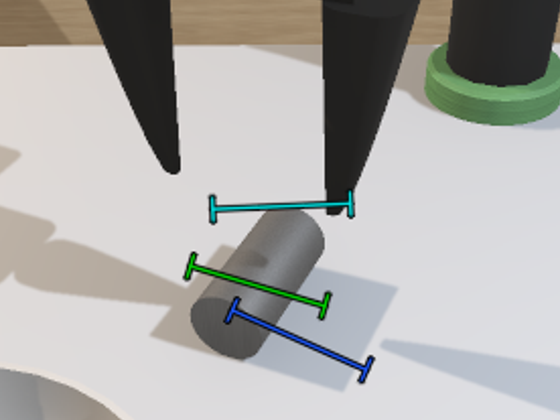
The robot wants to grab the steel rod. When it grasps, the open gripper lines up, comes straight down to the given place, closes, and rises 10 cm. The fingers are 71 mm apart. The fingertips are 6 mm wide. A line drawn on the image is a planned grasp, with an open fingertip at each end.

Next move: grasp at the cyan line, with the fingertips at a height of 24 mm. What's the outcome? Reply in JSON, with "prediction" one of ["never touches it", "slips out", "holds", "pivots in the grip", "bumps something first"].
{"prediction": "never touches it"}
